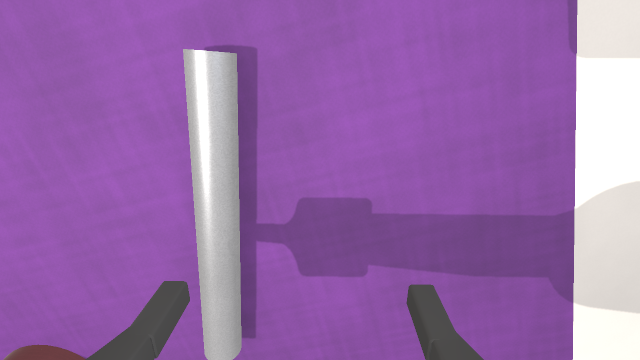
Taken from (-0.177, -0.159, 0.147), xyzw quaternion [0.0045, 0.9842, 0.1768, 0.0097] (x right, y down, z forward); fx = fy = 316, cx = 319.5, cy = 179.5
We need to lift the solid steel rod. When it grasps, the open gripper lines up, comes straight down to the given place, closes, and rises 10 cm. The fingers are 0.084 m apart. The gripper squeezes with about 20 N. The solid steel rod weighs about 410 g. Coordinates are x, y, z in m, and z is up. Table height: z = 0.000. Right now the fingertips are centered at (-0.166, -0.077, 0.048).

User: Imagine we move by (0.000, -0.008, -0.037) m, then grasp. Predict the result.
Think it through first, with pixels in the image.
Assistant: Open fingertips: (217, 225) and (390, 227)
Their height above the table: 0.011 m
Way in: a finger hits the solid steel rod at (211, 242).
Answer: A finger hits the solid steel rod on the way in.
